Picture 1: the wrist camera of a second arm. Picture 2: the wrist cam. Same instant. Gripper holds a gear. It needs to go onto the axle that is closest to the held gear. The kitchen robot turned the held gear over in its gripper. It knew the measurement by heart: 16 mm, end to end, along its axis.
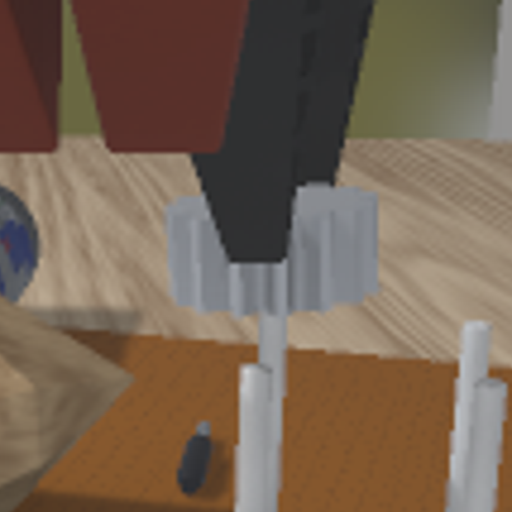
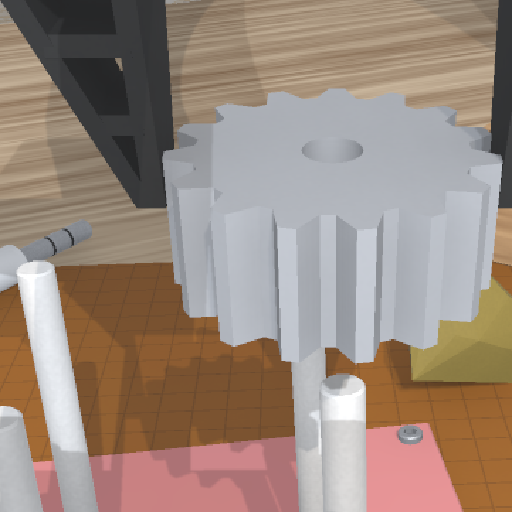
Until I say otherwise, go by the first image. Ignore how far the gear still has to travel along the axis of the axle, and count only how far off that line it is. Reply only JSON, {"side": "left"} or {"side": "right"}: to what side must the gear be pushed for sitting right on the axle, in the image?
{"side": "left"}

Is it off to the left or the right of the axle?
right

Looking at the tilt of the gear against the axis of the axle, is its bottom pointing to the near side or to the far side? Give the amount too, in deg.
0°

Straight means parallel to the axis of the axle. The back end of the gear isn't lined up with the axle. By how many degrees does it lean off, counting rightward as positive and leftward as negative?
-5°

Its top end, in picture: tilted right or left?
left

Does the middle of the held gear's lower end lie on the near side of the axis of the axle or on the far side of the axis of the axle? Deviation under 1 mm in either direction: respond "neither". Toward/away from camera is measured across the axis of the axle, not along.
neither
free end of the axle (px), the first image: [257, 367]
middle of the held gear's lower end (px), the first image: [274, 290]
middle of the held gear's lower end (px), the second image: [332, 273]
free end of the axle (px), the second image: [342, 384]
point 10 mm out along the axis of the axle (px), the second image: [340, 314]
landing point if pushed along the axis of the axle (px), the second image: [335, 374]
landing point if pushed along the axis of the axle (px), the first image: [271, 368]

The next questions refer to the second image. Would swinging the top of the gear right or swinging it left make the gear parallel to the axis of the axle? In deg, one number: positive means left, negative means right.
1

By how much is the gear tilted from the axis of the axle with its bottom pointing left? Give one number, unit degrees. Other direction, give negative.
1

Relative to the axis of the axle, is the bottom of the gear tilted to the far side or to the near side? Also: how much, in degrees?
5° to the far side

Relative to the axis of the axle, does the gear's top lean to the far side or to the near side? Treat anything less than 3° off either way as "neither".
near side
